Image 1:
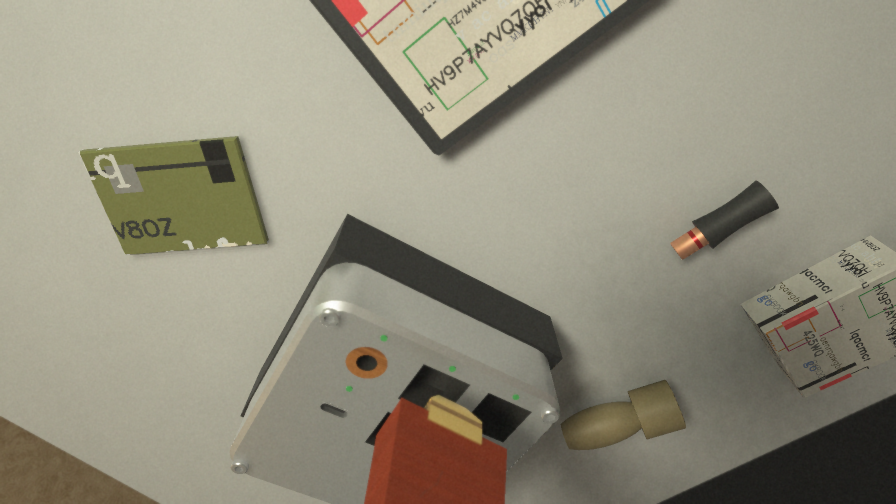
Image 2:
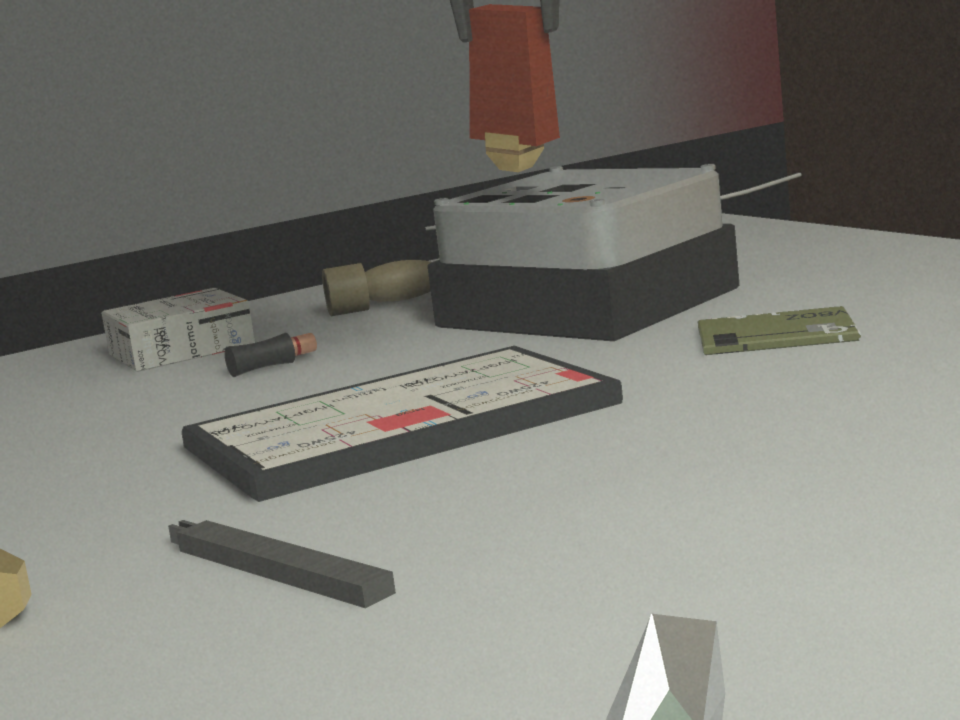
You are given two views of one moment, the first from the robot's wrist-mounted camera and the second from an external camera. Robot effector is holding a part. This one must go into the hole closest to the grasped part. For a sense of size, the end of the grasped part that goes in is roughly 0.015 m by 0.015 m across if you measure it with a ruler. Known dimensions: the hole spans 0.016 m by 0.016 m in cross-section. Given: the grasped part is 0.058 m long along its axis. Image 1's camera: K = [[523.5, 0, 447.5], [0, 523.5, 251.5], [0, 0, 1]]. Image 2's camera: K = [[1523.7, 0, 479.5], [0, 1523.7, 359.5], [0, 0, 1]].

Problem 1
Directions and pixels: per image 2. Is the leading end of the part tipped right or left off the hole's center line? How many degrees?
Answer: 3° left

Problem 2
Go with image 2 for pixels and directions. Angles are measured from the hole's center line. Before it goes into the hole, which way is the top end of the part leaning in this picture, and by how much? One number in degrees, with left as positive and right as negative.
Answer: -3°

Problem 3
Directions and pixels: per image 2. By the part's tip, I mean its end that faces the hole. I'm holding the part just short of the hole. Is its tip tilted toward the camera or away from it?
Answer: Away from the camera.

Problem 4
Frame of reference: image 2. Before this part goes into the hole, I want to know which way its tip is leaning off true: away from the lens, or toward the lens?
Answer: Away from the lens

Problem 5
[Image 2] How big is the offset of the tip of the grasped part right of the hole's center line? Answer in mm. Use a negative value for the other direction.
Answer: -4.0

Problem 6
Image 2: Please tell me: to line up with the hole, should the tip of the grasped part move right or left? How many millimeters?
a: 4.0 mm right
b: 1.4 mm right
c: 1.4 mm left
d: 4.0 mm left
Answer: a

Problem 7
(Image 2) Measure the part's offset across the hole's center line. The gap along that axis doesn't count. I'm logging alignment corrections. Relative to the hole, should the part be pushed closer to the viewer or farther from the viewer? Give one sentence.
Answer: It should be pushed farther from the viewer.

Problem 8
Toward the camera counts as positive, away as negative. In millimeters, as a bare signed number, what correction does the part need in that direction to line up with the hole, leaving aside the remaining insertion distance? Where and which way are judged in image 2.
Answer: -4.1

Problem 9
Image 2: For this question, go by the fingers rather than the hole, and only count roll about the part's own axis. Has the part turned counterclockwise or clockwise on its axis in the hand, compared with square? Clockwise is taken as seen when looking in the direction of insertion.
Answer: Clockwise

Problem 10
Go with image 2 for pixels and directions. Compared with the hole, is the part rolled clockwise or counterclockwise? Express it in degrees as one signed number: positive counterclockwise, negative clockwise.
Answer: 2

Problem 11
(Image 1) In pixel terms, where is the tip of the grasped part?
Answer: [444, 412]

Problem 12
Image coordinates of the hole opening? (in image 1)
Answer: [433, 391]

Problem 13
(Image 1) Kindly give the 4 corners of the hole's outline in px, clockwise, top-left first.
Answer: [423, 364], [470, 384], [443, 417], [397, 398]

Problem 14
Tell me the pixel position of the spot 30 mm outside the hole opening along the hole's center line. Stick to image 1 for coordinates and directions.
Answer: [431, 479]

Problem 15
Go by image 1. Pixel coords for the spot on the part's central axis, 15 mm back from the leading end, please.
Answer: [440, 453]

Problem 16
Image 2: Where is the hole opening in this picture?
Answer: [530, 199]

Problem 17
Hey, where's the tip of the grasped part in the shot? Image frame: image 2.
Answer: [516, 168]

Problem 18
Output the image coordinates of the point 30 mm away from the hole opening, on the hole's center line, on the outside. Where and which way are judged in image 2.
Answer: [521, 117]

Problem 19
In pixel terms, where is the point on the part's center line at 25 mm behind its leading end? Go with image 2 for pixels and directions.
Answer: [512, 100]

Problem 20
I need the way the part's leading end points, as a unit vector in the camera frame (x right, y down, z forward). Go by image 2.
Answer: [0.06, 0.93, 0.36]

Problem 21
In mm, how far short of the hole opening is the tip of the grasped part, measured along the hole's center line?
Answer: 12.4 mm

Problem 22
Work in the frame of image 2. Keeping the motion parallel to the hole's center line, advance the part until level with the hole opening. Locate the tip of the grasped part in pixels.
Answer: [519, 201]

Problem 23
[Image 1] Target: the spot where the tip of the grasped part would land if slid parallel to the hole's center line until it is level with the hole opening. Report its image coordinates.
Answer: [444, 380]

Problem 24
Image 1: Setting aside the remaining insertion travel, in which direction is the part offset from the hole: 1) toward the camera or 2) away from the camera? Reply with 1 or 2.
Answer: 1

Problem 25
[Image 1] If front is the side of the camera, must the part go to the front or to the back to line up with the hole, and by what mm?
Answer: To the back, 4.8 mm.
